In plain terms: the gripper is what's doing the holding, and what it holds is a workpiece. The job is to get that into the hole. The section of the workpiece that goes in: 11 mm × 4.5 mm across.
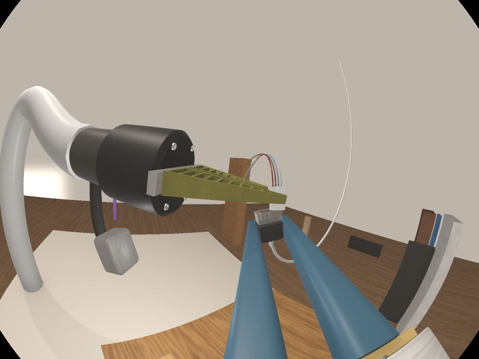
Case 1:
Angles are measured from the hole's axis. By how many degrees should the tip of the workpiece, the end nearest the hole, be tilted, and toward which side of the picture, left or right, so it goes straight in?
7° to the right

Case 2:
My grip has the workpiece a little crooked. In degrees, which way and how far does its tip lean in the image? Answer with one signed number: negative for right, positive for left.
7°

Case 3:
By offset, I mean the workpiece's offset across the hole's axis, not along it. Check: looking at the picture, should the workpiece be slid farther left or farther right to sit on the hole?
Farther left

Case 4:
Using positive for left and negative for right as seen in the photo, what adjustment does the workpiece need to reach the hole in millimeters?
+7.0 mm

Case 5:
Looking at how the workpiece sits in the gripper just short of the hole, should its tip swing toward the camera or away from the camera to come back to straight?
Its tip should swing 9° away from the camera.

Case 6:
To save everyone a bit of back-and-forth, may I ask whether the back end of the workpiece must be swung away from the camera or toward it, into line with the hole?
Toward

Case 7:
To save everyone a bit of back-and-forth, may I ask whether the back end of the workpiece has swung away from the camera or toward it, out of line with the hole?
Away
